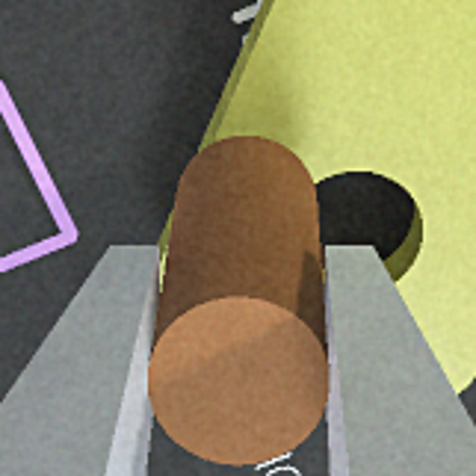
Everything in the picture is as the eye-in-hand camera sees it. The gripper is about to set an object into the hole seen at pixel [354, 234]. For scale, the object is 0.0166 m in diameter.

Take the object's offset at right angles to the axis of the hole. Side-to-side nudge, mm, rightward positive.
12 mm
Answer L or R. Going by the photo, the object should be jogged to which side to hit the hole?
R
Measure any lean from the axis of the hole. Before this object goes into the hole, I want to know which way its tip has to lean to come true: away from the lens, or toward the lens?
Toward the lens
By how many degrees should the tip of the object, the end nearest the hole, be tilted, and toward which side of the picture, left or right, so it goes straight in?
3.7° to the left
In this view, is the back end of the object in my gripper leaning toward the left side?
Yes
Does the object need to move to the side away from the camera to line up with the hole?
Yes
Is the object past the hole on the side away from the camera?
No
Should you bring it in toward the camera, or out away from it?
Out away from it
